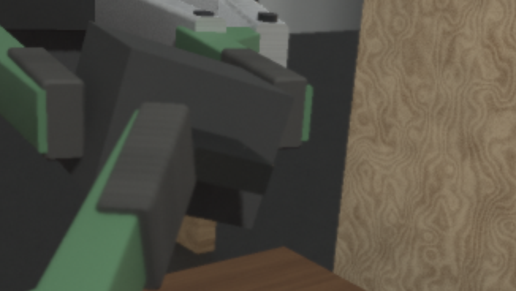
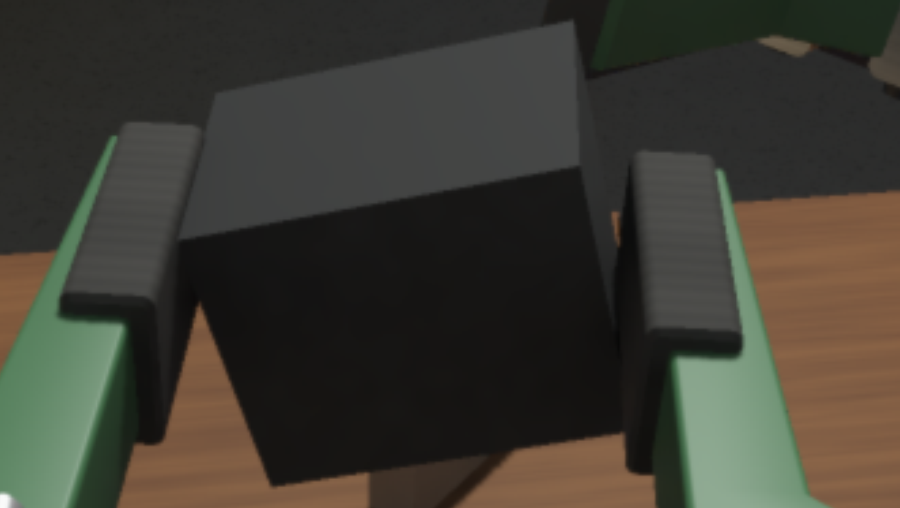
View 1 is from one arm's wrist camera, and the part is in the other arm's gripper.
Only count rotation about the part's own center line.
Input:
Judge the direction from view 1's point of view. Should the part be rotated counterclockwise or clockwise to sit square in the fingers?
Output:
Counterclockwise
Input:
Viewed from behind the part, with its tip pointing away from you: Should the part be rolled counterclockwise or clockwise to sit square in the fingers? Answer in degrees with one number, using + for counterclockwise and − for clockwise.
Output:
-16
